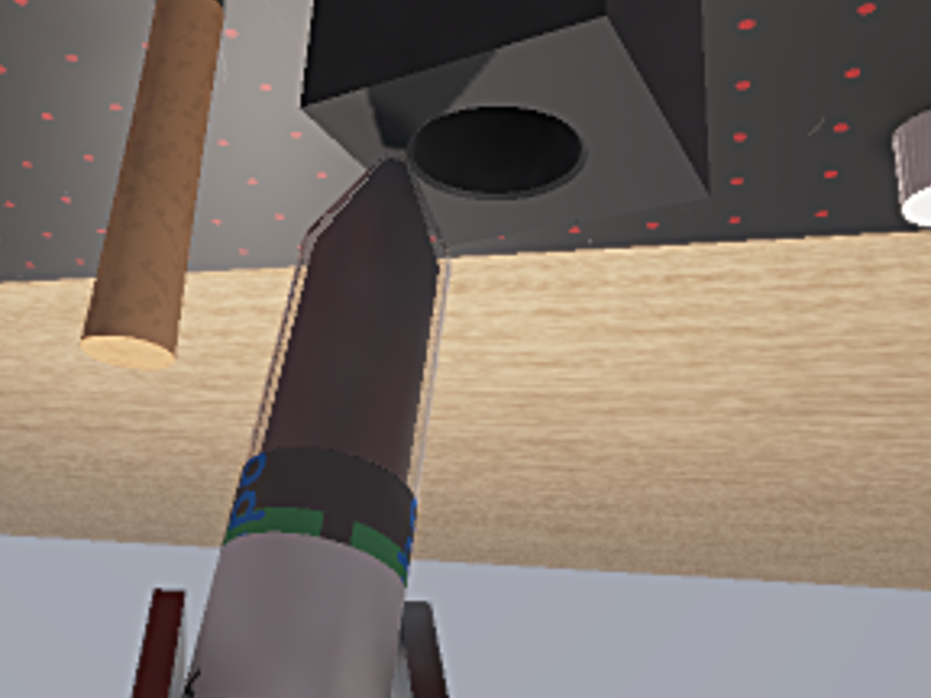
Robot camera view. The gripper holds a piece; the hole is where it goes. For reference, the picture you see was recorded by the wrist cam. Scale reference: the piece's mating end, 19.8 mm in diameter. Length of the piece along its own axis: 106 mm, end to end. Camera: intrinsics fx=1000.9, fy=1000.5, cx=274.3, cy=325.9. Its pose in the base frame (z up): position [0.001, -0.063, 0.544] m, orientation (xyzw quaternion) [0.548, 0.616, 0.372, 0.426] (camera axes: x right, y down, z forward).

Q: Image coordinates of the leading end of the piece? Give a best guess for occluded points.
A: (394, 165)
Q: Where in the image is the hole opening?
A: (494, 157)
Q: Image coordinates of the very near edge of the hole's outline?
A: (502, 109)
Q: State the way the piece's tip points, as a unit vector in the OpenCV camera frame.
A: [0.21, -0.79, 0.58]
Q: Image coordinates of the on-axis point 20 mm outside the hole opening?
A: (489, 287)
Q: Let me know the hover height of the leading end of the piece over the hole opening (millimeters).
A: 2 mm
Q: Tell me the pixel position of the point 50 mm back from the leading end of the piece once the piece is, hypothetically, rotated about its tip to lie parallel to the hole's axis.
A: (364, 516)
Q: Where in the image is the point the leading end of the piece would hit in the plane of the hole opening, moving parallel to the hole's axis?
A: (395, 153)
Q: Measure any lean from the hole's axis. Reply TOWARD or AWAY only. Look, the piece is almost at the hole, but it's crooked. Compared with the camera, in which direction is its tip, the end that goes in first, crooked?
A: AWAY
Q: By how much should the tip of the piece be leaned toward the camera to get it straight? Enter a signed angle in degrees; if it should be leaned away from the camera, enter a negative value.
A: 15.6°
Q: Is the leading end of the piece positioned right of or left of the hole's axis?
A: Left
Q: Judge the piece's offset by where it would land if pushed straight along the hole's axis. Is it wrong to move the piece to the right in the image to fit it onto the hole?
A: No
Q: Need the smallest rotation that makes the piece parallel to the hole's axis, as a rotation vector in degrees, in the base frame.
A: [-6, 15, 0]
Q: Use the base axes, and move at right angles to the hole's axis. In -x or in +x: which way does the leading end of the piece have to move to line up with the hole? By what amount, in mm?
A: -x, 2 mm
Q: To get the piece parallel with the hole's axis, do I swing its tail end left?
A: No
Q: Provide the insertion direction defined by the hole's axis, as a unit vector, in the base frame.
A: [0.00, 0.00, -1.00]
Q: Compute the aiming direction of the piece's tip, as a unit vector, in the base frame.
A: [0.25, 0.11, -0.96]
